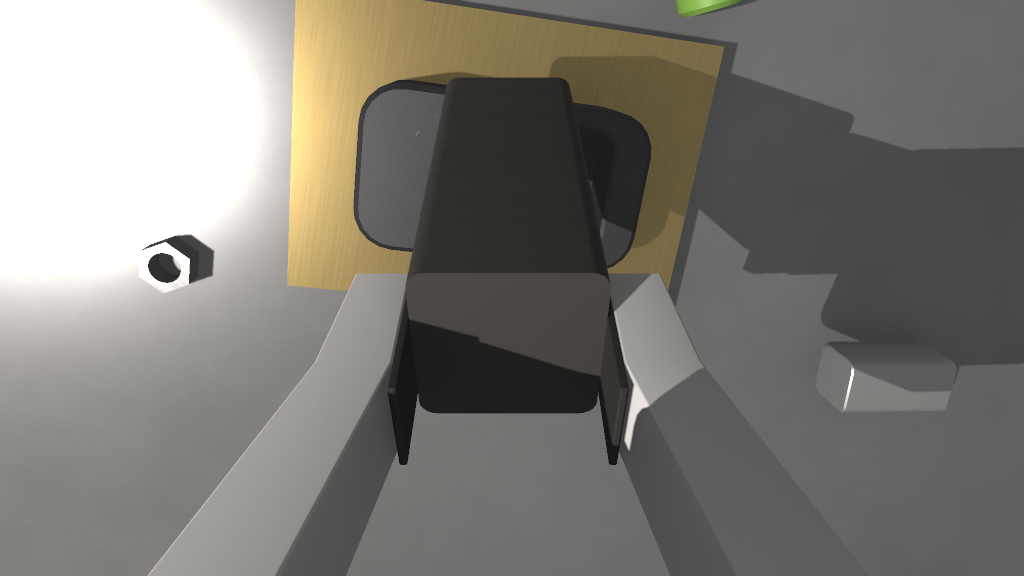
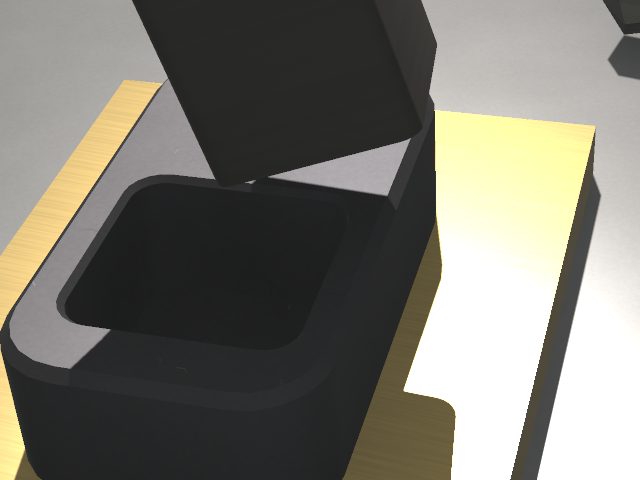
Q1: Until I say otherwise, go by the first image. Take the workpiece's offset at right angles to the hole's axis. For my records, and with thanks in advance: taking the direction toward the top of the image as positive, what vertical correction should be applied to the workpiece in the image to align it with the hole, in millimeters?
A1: -17.1 mm

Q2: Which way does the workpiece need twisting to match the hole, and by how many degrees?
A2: Clockwise, 9°

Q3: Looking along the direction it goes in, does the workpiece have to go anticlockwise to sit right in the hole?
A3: No

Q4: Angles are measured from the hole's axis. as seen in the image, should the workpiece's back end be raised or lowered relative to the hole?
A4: it should be raised.

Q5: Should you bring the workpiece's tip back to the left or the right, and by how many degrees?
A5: The left, 4°

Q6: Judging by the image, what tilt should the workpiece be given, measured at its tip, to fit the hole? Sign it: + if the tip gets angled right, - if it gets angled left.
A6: -4°

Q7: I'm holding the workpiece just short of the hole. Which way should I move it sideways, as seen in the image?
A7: Right.

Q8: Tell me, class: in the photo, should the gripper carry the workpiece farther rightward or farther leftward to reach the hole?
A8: It should carry it farther rightward.

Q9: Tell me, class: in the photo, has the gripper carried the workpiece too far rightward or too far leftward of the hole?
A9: It has carried it too far leftward.
